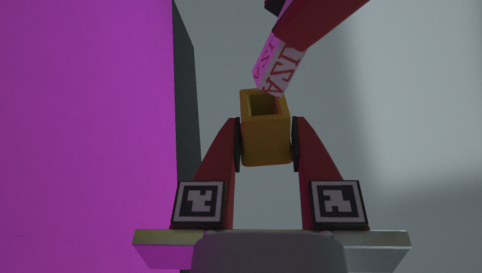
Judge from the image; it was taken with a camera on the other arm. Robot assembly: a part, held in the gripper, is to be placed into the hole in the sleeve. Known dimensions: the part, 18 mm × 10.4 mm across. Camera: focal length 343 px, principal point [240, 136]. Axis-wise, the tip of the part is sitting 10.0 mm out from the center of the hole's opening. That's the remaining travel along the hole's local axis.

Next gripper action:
Tilt the part's rear end 28.4° to the left and 8.6° nearer to the camera, pivoting on its tip. Twist it 2.1° clockwise, as seen from its rear end. Shift the part 1.1 mm to the left and 3.9 mm further from the camera. Then slide it straight in.

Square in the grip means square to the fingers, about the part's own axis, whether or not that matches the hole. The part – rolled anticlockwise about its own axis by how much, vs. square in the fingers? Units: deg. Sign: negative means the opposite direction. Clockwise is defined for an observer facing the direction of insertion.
-3.2

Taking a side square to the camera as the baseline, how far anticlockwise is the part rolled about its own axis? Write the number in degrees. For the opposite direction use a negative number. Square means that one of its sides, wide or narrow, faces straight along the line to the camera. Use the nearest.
+17.5
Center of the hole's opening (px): [263, 102]
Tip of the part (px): [265, 85]
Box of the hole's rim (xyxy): [249, 90, 278, 114]
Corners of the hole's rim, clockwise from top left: [249, 92], [273, 90], [278, 112], [251, 114]
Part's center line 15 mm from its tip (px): [282, 51]
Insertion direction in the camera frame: [0.07, 0.81, 0.58]
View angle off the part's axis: 73.9°
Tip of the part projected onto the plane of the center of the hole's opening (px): [266, 106]
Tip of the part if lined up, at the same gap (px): [262, 80]
